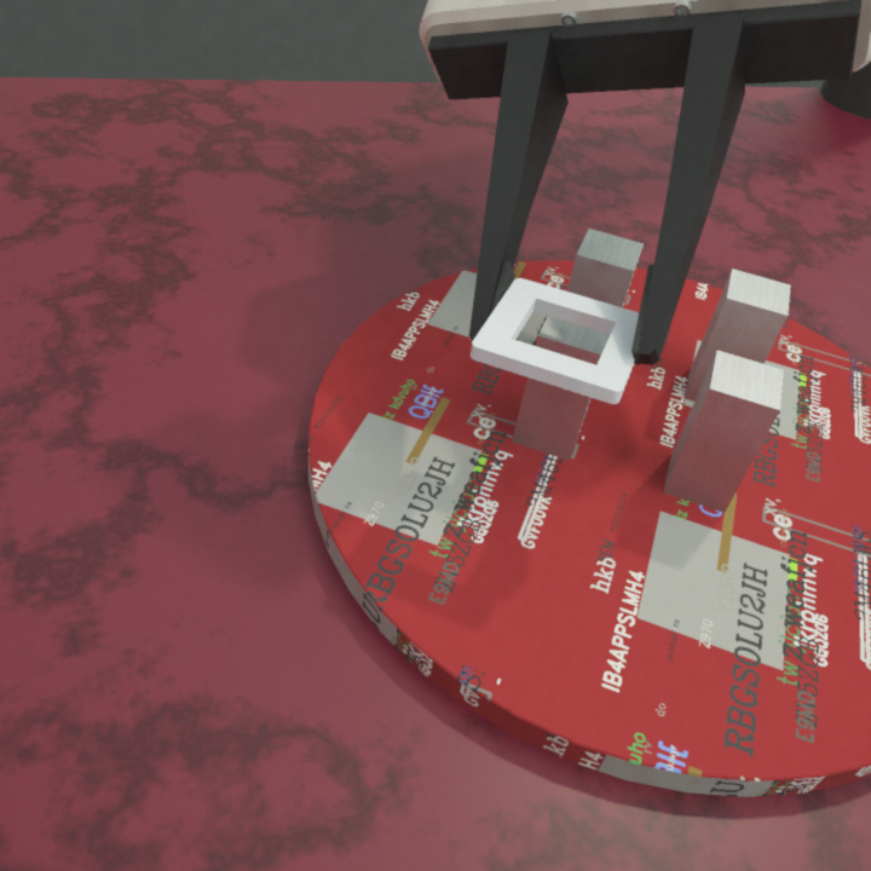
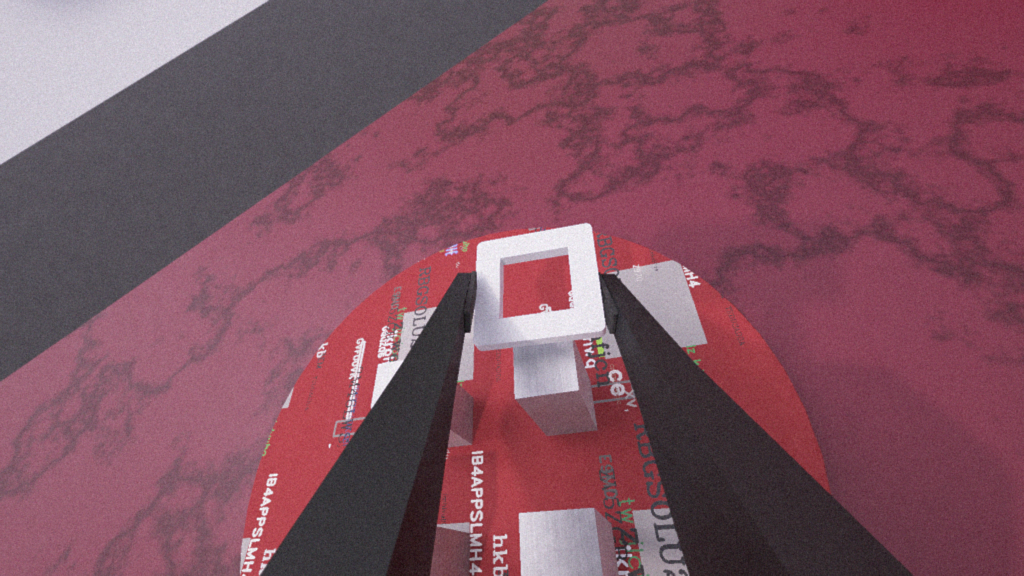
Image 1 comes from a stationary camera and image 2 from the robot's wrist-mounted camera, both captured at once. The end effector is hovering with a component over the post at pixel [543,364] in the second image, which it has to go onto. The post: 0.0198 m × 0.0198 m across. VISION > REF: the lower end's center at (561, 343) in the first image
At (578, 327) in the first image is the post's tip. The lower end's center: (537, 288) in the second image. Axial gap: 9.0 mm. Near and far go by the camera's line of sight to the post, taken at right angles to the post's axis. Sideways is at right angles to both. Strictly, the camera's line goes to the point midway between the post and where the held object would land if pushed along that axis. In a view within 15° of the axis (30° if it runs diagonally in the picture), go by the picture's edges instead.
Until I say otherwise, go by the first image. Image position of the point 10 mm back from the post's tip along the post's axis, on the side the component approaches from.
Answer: (586, 299)
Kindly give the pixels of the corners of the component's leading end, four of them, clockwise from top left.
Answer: (514, 289), (647, 329), (617, 406), (468, 358)
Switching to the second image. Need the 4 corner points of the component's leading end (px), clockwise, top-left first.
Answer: (481, 250), (592, 230), (607, 336), (477, 352)
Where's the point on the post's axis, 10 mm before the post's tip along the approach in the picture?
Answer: (536, 350)
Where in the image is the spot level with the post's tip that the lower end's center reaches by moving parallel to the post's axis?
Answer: (543, 302)
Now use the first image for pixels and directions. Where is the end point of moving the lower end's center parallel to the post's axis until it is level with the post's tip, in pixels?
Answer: (554, 368)
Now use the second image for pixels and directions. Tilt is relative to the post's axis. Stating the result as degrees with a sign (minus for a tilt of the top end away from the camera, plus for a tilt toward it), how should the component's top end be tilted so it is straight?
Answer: -2.9°
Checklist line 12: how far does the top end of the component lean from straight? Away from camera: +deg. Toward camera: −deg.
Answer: -2.9°
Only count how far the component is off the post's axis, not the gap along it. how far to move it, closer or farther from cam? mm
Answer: closer, 21 mm
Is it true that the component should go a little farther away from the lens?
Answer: No
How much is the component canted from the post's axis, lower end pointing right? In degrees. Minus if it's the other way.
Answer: -0.6
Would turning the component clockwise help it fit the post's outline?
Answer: No.
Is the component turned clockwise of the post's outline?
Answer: Yes.
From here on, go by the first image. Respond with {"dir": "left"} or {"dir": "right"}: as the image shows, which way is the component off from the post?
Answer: {"dir": "left"}
